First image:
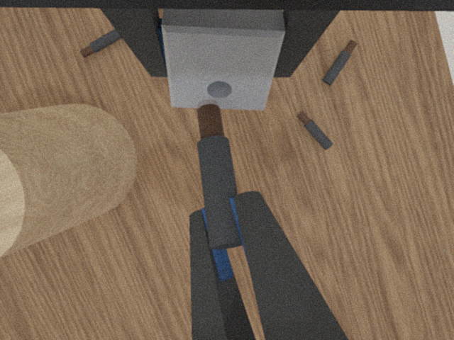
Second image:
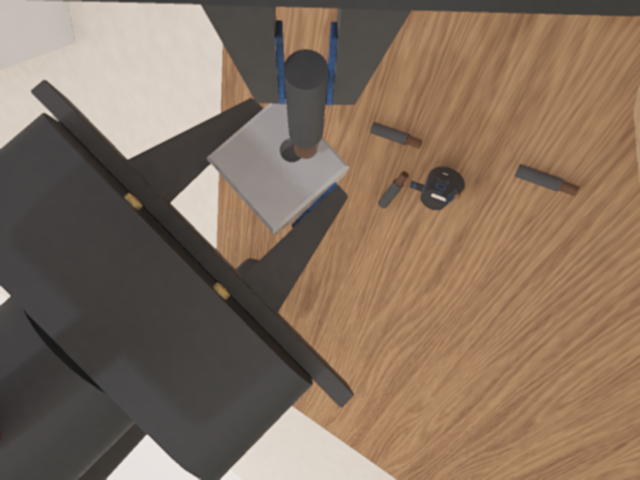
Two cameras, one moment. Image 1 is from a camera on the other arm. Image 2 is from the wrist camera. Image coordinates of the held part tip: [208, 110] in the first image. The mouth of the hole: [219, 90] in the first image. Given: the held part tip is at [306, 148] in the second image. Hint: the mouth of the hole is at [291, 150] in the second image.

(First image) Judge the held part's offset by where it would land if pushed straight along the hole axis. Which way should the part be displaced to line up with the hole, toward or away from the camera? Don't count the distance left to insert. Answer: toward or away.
toward
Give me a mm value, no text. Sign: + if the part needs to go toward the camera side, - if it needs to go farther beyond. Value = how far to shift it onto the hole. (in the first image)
3
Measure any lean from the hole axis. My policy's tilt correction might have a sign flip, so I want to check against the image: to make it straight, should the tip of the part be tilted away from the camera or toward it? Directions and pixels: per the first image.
The tip should be tilted away from the camera.
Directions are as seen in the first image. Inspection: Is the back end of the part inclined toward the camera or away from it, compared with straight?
The back end is inclined 7° away from the camera.
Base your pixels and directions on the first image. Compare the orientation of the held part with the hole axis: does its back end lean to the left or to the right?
right
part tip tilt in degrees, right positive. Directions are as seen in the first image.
-8
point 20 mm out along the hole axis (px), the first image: [219, 145]
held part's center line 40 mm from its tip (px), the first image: [227, 242]
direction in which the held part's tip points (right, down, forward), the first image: [-0.14, -0.93, 0.35]
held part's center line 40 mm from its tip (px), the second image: [306, 71]
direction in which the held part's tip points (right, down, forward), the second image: [-0.03, 0.21, 0.98]
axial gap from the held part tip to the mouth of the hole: 6 mm
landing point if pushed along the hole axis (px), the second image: [305, 152]
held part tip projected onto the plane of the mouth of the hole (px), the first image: [208, 95]
